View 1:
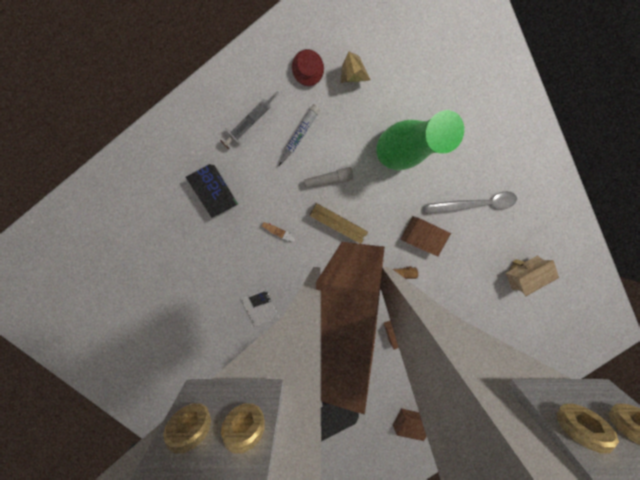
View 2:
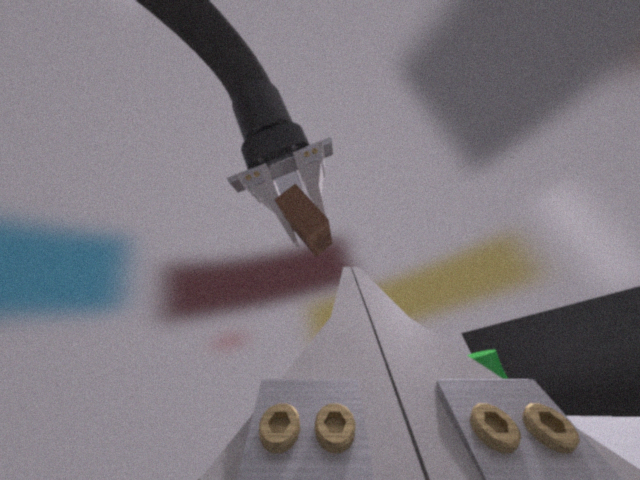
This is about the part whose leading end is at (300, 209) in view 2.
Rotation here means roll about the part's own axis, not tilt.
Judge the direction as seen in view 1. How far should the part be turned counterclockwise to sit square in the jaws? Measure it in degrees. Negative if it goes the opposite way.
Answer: +18
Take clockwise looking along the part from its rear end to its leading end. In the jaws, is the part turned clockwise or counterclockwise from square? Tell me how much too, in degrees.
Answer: 18° clockwise
